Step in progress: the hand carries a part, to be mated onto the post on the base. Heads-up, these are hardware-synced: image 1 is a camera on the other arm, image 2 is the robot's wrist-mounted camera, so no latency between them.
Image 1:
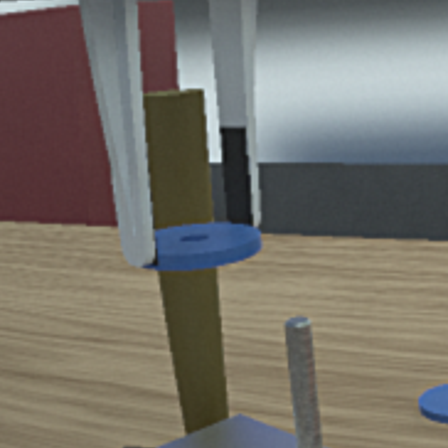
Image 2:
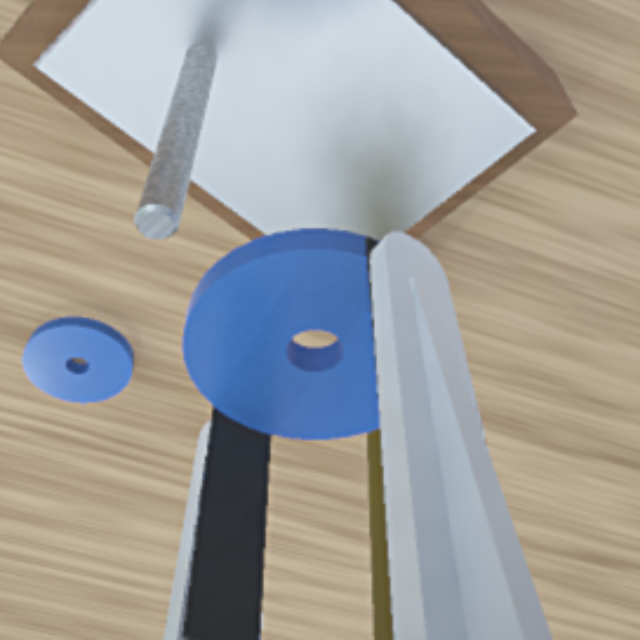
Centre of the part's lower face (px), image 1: x=196, y=253
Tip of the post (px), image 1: x=297, y=319
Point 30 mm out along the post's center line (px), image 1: x=287, y=211
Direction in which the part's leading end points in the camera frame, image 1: [0.05, 0.98, 0.18]
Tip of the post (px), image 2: x=155, y=225
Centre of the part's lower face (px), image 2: x=315, y=327
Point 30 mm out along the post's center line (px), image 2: x=112, y=384
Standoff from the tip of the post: 20.0 mm
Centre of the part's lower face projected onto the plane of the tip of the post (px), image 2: x=315, y=229
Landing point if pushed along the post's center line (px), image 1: x=204, y=323
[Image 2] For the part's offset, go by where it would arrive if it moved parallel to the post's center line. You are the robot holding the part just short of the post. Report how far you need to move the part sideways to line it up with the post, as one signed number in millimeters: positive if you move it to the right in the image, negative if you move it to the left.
-25.8 mm
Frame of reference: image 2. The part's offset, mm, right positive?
25.8 mm
